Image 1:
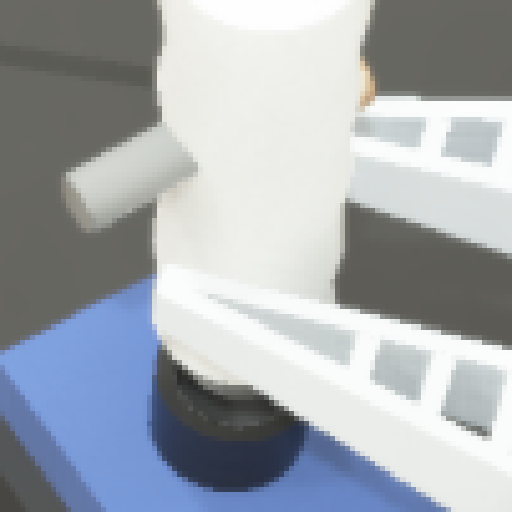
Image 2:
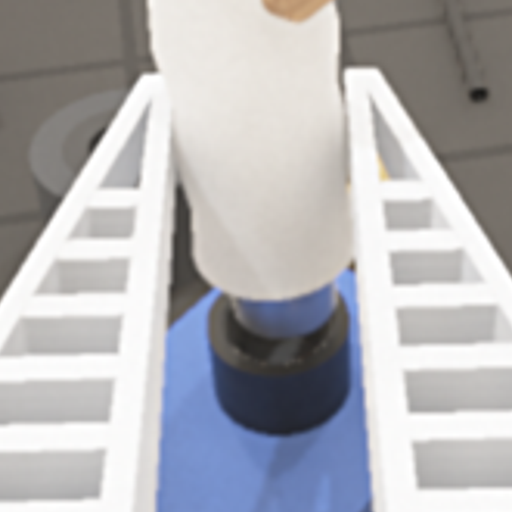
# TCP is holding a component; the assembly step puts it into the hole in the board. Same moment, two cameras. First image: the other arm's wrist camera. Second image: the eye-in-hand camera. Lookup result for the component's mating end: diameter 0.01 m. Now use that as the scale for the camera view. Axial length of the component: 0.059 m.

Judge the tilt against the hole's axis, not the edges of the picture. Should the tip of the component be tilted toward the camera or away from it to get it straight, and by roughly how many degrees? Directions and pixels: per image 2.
Away from the camera, 2°

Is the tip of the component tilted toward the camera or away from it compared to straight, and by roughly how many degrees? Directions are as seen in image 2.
Toward the camera, 2°

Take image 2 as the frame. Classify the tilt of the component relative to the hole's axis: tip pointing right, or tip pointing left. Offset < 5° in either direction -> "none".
none

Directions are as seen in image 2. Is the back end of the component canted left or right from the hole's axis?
Left
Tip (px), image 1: (239, 349)
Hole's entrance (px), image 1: (236, 371)
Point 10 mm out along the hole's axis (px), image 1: (246, 309)
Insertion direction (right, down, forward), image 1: [0.01, 0.53, 0.85]
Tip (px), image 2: (285, 302)
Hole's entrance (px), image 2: (278, 319)
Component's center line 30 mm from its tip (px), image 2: (245, 36)
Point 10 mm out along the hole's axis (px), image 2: (272, 244)
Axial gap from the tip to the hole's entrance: 2.2 mm
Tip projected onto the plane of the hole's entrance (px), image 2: (286, 318)
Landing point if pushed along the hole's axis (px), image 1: (237, 363)

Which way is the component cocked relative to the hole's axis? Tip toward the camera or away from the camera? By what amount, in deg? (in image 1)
Away, 3°

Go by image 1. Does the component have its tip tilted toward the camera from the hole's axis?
No
